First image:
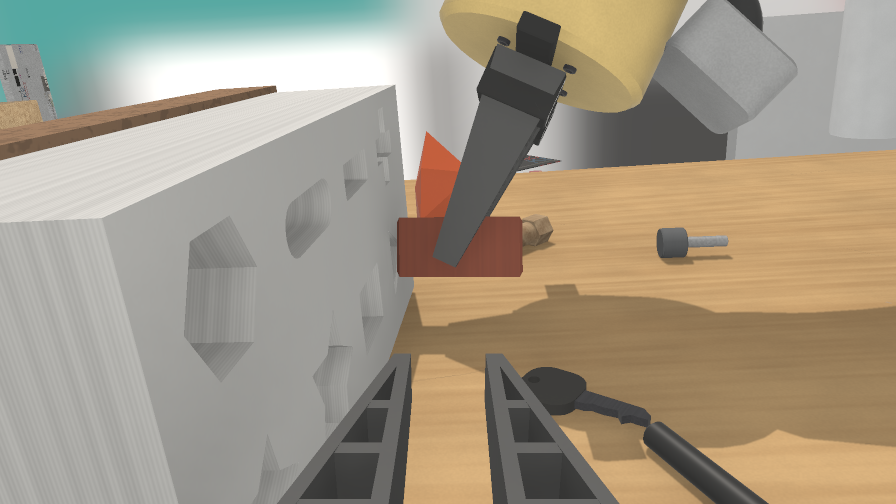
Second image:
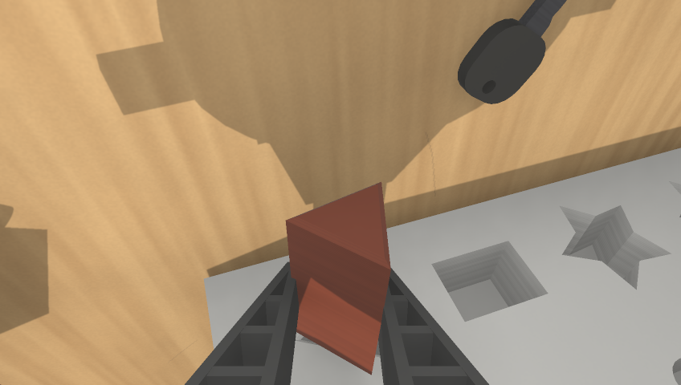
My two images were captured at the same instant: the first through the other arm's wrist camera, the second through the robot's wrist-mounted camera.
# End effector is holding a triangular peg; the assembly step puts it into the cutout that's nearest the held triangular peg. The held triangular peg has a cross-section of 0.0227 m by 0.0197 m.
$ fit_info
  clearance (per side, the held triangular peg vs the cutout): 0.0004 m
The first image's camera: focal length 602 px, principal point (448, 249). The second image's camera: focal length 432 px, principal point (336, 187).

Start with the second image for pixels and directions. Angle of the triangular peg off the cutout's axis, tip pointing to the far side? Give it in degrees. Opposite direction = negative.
-2

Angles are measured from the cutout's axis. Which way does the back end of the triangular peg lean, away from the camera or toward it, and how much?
Away from the camera, 2 degrees.

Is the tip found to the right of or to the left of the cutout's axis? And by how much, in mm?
0.7 mm left

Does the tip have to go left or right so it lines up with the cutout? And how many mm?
0.7 mm right

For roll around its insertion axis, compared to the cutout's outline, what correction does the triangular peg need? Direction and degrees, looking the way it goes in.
Counterclockwise 19°

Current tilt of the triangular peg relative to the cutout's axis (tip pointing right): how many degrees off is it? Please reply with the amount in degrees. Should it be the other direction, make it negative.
-1

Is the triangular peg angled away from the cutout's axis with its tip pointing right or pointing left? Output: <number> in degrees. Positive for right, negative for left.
-1

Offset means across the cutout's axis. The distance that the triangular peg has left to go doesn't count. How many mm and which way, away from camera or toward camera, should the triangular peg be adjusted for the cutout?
4.1 mm away from the camera.

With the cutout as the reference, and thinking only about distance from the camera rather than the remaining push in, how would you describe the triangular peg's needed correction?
Further from the camera
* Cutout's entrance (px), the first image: (395, 257)
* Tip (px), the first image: (399, 247)
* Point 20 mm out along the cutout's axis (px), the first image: (445, 255)
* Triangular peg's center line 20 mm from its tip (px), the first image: (450, 246)
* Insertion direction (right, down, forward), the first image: [-0.99, 0.04, 0.10]
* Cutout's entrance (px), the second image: (347, 323)
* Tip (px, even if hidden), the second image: (344, 334)
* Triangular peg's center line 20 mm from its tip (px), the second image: (347, 295)
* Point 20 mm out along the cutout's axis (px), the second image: (349, 286)
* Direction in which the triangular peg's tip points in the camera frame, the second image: [-0.02, 0.71, 0.70]
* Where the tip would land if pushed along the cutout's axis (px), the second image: (344, 337)
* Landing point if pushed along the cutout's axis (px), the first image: (395, 247)

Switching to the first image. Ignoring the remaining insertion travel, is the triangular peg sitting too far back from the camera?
Yes.

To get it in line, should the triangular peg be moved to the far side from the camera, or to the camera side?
To the camera side, 0.8 mm.

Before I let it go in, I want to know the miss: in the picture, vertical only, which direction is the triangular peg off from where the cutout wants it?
Up

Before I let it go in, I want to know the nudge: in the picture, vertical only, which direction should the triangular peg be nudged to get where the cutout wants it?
Down
